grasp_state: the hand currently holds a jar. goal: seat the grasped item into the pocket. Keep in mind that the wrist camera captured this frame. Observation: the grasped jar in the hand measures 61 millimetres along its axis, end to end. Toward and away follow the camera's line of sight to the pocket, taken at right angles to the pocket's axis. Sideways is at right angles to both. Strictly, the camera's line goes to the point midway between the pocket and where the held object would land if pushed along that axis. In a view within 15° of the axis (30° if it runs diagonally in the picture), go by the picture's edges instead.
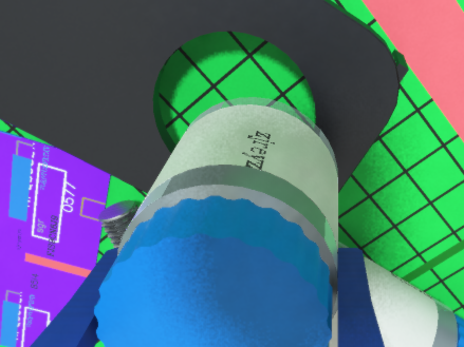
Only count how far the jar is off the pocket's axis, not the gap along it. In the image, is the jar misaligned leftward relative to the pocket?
No

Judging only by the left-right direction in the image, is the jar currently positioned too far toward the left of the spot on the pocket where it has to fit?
No

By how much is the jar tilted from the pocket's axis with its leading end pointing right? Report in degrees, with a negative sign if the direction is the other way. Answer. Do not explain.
0.0

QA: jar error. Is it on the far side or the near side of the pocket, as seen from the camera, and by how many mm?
Far side, 7.2 mm

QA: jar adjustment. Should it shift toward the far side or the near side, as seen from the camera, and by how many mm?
Near side, 7.2 mm
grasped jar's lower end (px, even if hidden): (258, 172)
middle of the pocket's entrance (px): (234, 115)
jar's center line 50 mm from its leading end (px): (225, 293)
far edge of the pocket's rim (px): (212, 183)
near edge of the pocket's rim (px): (260, 38)
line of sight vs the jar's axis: 25.8°
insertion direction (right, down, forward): [0.00, -0.53, 0.85]
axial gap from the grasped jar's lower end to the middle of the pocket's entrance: 12.0 mm
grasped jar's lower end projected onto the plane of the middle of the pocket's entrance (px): (263, 153)
